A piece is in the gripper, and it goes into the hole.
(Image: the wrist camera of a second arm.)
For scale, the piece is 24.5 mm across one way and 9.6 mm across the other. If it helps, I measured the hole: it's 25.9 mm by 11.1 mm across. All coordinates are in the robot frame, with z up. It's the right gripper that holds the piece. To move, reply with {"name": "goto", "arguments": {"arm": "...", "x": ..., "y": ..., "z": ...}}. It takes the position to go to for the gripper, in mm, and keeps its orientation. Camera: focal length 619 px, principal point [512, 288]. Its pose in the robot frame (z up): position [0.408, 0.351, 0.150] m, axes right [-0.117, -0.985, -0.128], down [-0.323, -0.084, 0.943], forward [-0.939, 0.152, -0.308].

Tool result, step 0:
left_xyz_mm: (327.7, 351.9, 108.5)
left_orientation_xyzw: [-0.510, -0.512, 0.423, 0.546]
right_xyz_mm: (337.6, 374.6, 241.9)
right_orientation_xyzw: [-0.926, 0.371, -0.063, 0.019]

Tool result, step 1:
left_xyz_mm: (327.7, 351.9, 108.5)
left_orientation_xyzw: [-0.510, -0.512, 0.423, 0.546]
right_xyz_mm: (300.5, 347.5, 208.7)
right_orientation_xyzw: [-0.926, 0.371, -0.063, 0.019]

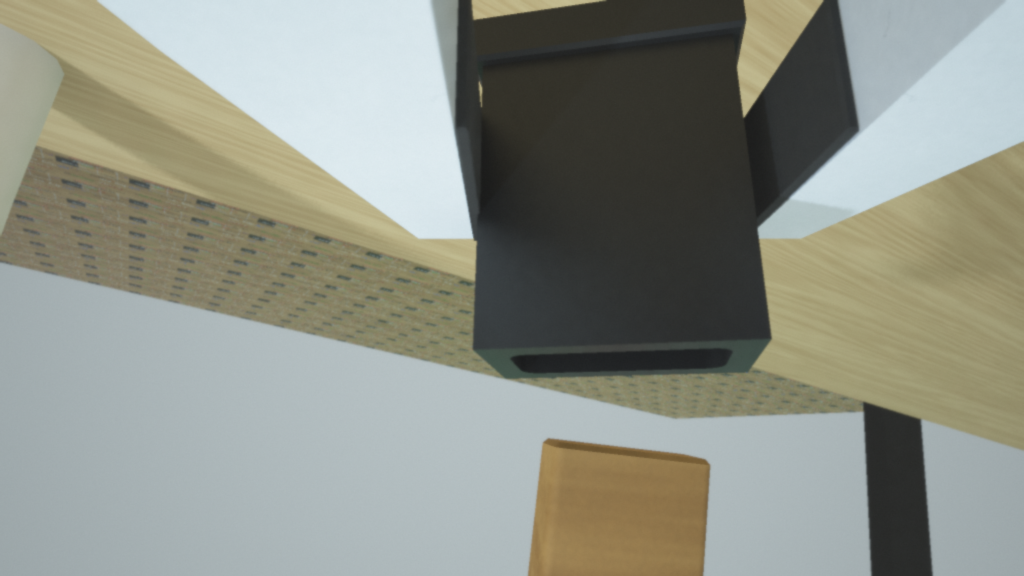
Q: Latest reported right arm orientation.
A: [-0.926, 0.371, -0.063, 0.019]
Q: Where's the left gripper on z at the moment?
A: 108.5
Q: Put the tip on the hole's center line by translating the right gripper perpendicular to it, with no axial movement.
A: {"name": "goto", "arguments": {"arm": "right", "x": 323.8, "y": 349.2, "z": 208.7}}
